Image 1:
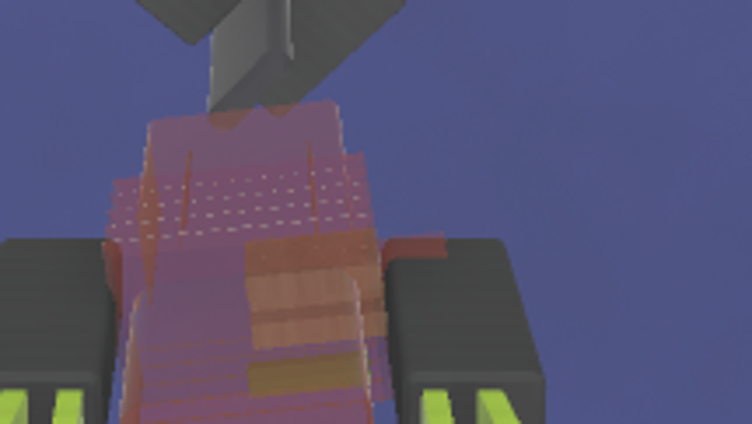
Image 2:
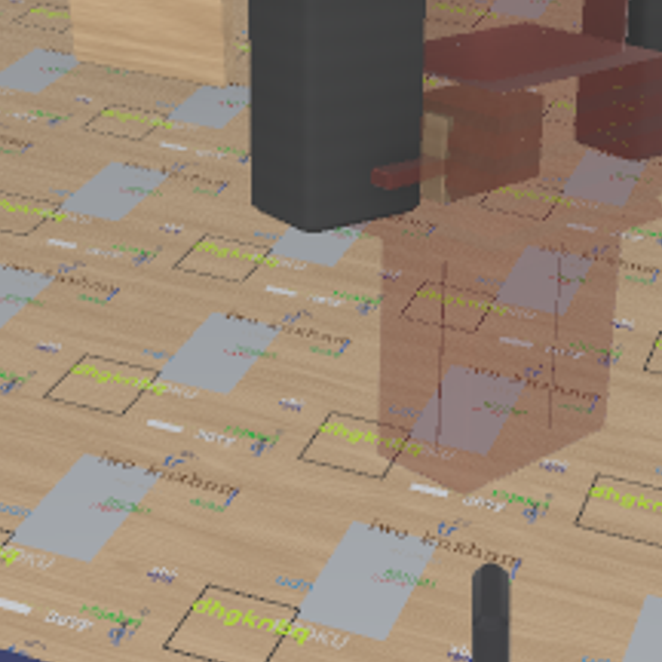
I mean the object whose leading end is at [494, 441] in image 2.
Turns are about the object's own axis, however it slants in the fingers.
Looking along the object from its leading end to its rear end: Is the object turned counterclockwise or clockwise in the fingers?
clockwise

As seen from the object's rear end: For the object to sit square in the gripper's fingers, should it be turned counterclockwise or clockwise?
clockwise

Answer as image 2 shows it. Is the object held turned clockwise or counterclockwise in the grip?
counterclockwise

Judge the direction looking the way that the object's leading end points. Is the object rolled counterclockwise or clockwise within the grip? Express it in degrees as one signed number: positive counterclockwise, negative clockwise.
7
